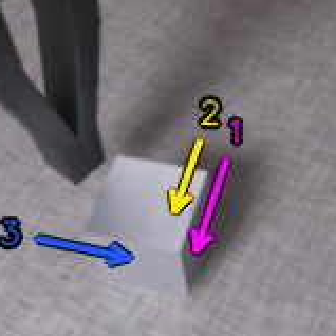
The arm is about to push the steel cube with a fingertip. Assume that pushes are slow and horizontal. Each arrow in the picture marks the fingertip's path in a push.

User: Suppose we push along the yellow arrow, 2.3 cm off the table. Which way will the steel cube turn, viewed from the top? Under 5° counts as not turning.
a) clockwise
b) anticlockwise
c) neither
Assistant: a

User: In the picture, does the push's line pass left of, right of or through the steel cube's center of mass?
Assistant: Right of it

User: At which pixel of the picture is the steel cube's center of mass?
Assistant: (153, 227)

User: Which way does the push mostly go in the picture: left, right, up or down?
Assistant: down

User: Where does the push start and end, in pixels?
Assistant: From (199, 141) to (174, 210)
